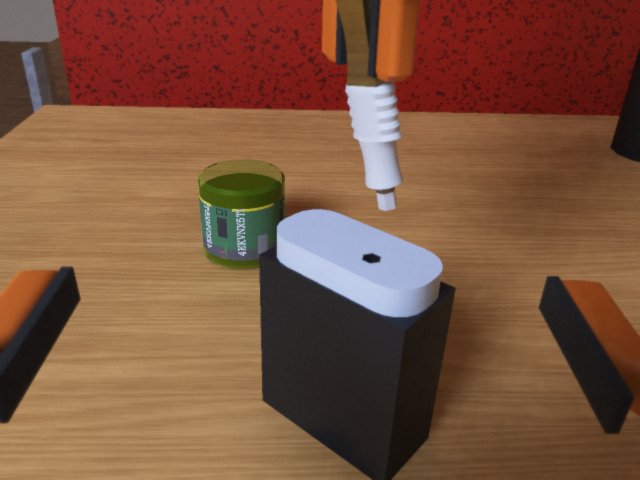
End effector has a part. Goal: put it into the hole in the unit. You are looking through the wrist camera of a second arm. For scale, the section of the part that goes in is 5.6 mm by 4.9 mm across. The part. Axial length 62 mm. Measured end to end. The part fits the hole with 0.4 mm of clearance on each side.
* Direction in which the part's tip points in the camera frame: [0.19, 0.87, 0.46]
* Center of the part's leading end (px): [388, 206]
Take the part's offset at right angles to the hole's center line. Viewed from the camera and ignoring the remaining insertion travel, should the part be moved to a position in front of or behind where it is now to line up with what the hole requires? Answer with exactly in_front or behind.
behind
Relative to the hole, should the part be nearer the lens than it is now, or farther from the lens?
Farther
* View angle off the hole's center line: 59°
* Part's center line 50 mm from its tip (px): [361, 31]
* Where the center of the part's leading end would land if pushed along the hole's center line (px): [382, 262]
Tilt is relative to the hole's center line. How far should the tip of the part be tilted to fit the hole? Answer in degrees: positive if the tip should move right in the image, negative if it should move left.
-13°
